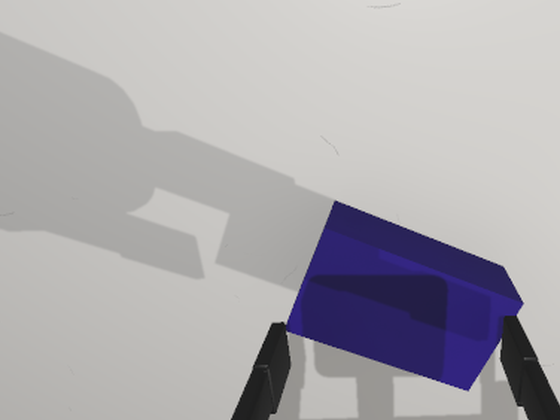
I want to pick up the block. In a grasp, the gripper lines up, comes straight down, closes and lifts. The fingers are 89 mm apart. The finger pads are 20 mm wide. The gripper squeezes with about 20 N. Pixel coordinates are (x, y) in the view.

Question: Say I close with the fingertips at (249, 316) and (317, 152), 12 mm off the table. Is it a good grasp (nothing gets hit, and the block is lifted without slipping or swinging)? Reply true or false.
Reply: false
